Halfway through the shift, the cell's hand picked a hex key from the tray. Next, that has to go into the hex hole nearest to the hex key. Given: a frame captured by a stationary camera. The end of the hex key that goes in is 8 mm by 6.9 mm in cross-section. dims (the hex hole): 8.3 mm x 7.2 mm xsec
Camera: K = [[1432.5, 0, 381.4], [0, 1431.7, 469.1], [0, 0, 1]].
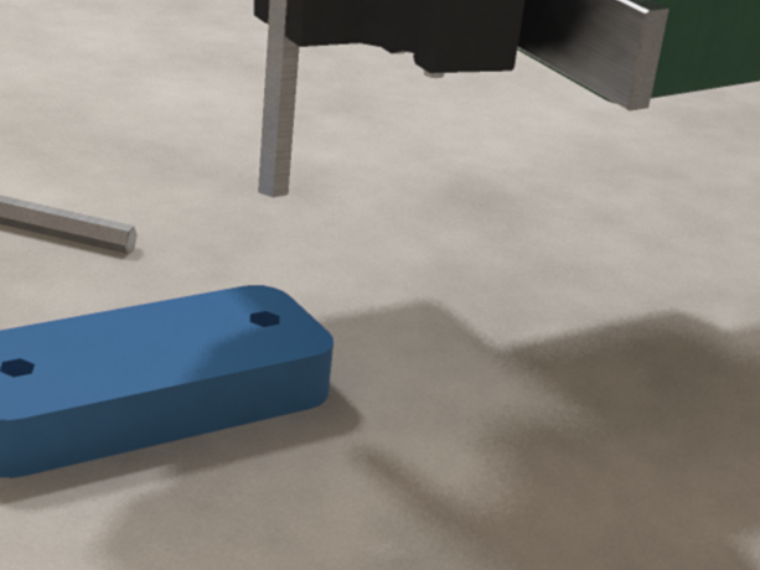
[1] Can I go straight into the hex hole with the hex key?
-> Yes. It's lined up and straight, so push it straight in.

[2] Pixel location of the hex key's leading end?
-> (273, 191)

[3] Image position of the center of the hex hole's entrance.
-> (264, 319)

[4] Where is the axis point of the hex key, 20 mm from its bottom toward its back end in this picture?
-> (279, 106)

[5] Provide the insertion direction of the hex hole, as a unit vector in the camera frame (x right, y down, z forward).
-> [-0.11, 0.82, 0.57]

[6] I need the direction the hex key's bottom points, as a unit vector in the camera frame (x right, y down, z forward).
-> [-0.11, 0.82, 0.57]

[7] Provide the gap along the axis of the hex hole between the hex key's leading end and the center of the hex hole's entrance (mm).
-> 33.0

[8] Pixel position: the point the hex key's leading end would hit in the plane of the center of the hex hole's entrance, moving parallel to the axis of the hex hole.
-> (264, 318)

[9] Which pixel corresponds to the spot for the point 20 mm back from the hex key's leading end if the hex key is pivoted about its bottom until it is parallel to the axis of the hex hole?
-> (279, 106)
